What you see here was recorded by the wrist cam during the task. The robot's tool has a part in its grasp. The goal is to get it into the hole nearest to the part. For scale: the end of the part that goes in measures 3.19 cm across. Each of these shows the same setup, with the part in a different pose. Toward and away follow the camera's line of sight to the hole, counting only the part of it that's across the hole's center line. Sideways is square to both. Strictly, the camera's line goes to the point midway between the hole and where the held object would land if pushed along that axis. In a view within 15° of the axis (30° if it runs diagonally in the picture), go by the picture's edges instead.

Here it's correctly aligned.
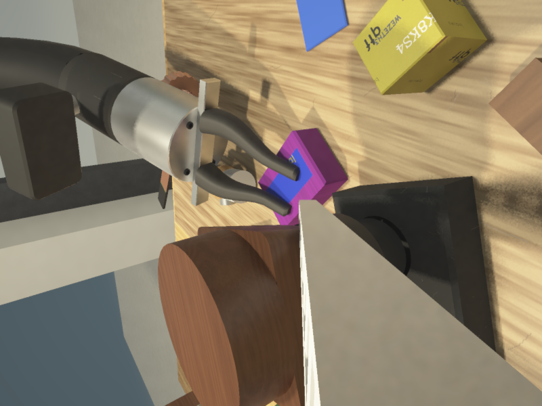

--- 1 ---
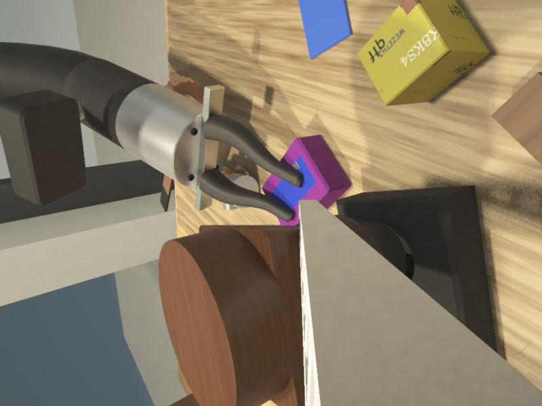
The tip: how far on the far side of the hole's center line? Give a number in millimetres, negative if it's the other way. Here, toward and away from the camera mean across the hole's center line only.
-2.0
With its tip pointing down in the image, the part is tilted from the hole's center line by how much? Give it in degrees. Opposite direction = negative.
1
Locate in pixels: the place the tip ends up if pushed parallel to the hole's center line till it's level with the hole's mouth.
[383, 251]
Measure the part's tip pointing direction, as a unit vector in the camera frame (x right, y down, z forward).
[0.81, -0.18, 0.55]

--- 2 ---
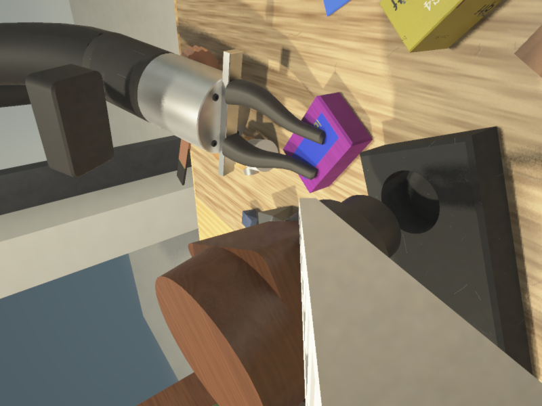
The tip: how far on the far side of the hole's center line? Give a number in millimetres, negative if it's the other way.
1.7
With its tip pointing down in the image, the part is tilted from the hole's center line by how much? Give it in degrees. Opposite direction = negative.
-9
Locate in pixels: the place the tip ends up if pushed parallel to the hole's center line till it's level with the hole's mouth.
[407, 207]
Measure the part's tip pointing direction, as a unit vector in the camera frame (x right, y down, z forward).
[0.72, -0.42, 0.55]

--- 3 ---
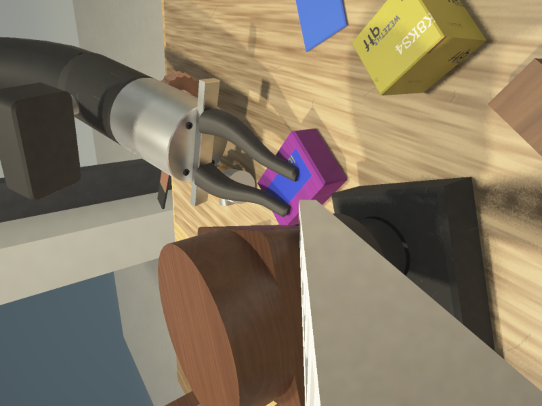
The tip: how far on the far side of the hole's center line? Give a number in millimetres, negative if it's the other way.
-0.1
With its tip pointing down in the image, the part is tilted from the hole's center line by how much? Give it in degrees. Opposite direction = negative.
0
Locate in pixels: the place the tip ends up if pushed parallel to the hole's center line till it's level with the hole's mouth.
[378, 250]
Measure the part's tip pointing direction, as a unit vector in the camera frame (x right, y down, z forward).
[0.81, -0.21, 0.55]

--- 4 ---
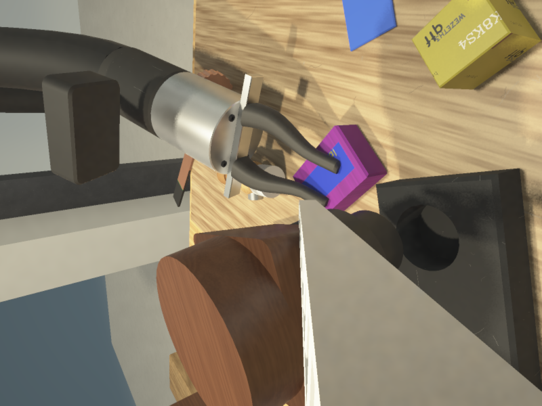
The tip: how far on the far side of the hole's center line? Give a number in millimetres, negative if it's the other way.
7.2
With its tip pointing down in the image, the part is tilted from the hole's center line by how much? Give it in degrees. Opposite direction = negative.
-7
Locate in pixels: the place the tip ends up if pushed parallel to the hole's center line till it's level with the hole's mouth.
[407, 230]
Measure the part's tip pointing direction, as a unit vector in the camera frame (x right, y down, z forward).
[0.77, -0.28, 0.57]

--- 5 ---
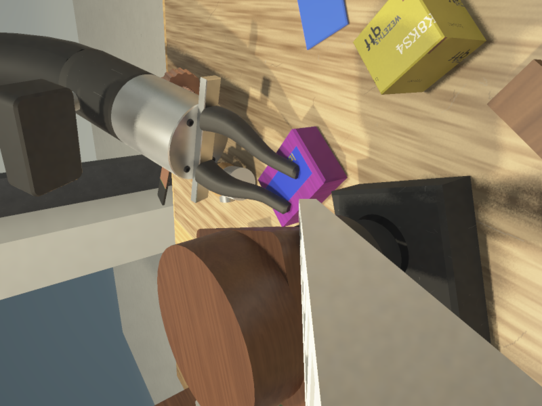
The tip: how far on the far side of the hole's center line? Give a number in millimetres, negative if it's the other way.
2.1
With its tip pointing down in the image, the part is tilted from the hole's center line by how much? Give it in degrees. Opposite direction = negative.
-1
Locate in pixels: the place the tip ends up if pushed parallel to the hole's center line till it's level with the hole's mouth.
[375, 250]
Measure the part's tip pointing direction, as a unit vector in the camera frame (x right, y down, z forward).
[0.76, -0.20, 0.62]

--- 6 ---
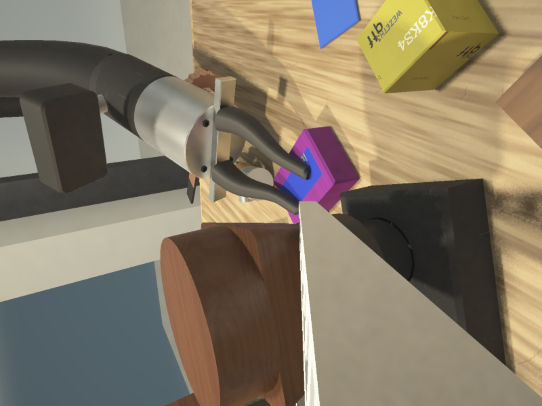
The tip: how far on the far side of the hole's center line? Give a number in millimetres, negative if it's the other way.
0.1
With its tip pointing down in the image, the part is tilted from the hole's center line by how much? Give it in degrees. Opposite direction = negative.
0
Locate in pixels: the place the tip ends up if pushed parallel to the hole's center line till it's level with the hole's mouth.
[384, 253]
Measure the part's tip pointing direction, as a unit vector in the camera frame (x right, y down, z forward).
[0.86, -0.19, 0.47]

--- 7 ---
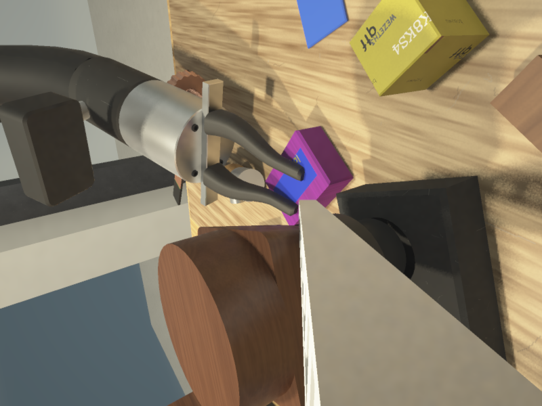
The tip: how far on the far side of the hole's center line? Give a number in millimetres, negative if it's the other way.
1.7
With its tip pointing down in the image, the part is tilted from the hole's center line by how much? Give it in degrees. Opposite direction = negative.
1
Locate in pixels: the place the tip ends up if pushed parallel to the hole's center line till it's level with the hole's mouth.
[379, 249]
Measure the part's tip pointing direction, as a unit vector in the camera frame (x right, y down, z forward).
[0.81, -0.21, 0.55]
